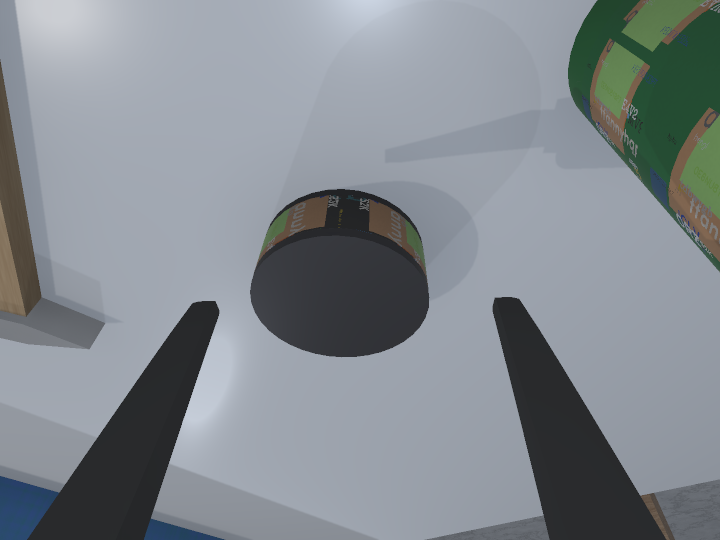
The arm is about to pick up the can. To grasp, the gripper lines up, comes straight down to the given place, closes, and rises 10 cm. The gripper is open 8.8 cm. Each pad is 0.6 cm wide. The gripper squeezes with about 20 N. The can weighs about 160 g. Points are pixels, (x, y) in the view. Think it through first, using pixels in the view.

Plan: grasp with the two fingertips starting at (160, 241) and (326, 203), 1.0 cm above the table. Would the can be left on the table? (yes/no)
Way in: a finger hits the can at (332, 235).
Answer: yes
